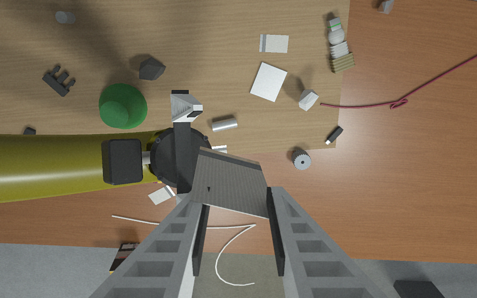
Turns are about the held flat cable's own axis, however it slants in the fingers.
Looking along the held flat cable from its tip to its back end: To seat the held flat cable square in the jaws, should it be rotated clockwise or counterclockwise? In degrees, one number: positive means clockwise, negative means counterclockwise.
+17

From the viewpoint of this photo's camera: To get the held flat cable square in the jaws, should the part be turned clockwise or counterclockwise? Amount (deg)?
17 deg counterclockwise

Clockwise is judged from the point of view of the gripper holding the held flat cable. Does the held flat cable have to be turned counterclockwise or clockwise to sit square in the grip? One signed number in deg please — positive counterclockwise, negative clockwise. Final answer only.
+17

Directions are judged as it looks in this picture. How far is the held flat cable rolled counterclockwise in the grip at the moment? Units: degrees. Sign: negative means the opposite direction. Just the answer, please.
-17
